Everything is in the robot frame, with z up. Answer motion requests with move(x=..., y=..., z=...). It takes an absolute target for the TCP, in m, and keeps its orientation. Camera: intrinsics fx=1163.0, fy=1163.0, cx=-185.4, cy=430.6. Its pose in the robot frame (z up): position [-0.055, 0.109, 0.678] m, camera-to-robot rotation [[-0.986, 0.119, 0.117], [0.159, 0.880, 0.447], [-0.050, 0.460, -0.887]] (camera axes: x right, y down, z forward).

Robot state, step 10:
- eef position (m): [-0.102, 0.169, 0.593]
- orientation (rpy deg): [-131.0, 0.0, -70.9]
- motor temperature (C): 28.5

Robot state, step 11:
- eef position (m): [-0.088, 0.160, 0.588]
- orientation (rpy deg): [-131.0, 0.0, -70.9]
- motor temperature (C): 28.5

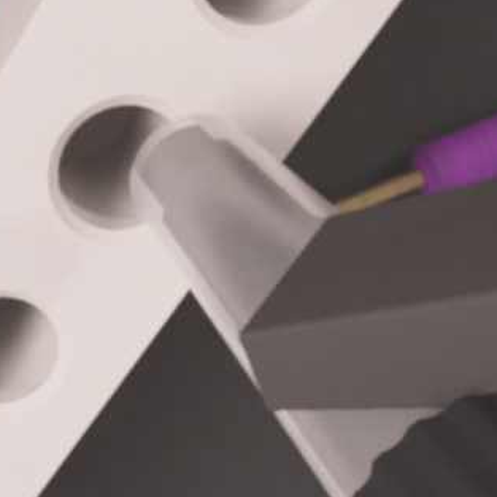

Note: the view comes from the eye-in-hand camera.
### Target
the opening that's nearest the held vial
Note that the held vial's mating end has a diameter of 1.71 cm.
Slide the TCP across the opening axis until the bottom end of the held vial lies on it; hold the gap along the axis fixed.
move(x=-0.081, y=0.162, z=0.588)

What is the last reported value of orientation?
[-131.0, 0.0, -70.9]

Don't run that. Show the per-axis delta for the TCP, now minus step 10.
[0.014, -0.009, -0.005]
